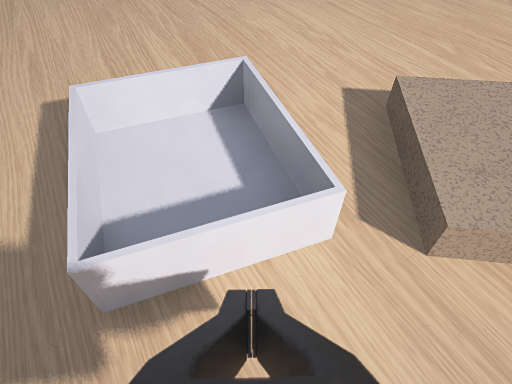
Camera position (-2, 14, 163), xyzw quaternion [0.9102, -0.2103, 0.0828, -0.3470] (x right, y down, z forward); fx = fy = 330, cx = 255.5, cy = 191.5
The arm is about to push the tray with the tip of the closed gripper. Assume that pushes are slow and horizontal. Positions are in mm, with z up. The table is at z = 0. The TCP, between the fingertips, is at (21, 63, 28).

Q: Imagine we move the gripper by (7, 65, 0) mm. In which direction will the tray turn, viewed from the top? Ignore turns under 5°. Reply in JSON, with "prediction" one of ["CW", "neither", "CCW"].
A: {"prediction": "neither"}
